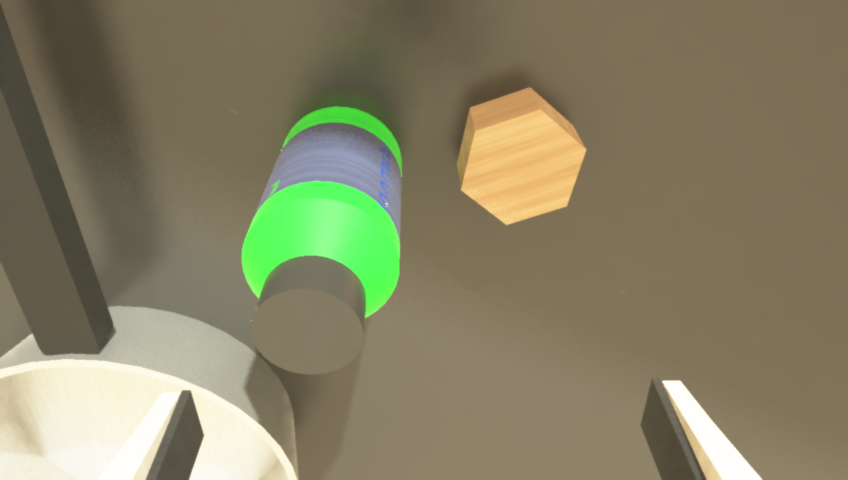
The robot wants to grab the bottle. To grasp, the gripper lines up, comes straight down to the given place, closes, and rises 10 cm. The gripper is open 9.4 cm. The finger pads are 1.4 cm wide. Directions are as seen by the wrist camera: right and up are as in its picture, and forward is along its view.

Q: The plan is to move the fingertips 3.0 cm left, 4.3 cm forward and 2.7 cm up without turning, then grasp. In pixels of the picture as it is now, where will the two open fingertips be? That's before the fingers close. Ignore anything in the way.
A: (145, 273) and (485, 266)

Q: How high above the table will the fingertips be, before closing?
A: 7.5 cm

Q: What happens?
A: It's held firmly, and lifts cleanly.

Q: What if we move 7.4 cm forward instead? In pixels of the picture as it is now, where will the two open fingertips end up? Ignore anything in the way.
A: (279, 350) and (566, 343)

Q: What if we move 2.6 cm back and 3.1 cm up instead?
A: (145, 272) and (697, 260)
